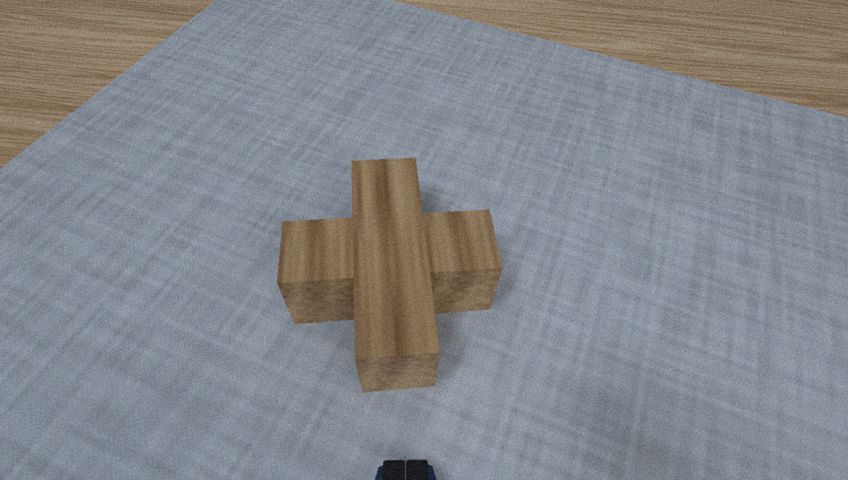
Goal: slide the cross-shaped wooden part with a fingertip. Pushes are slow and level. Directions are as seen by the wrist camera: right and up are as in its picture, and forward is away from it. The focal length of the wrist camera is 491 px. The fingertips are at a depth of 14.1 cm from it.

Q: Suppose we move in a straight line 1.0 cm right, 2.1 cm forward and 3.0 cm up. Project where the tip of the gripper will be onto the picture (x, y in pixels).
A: [439, 348]

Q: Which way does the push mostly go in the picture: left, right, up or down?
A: up

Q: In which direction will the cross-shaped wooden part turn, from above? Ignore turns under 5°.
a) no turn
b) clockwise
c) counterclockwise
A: c

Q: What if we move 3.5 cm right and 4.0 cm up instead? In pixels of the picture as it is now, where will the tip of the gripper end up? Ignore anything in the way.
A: [527, 329]

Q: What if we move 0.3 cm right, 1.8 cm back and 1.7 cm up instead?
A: [412, 432]

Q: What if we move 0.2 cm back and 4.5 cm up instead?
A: [405, 314]
